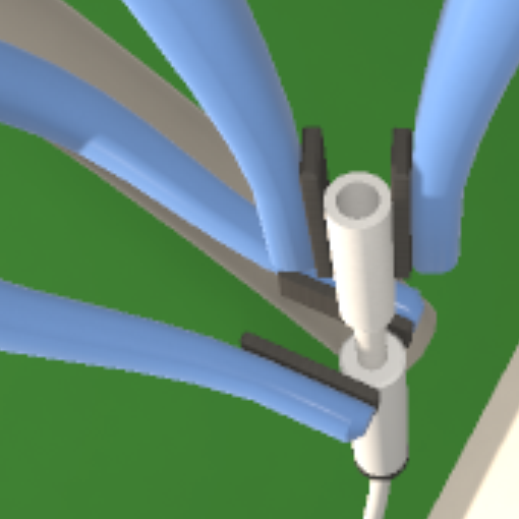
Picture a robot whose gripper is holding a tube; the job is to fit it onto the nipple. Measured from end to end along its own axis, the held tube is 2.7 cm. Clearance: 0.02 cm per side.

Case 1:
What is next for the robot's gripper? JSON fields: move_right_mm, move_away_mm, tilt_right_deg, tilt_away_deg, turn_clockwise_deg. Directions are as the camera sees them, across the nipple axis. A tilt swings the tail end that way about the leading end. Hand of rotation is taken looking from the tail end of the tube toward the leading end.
{"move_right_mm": 0.0, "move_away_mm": 0.0, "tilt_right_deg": 0, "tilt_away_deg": 0, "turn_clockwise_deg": 0}

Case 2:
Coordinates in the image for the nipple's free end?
(369, 321)

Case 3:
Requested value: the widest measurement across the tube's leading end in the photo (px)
57 px

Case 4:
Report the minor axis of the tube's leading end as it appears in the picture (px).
50 px

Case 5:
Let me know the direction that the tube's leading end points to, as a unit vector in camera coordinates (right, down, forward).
[0.03, 0.47, 0.88]

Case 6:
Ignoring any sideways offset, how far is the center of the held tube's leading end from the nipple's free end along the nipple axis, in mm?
4 mm

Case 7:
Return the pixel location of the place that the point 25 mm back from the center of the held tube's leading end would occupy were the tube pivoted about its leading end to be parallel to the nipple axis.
(358, 209)

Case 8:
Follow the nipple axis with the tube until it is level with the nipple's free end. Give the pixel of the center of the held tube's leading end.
(369, 321)
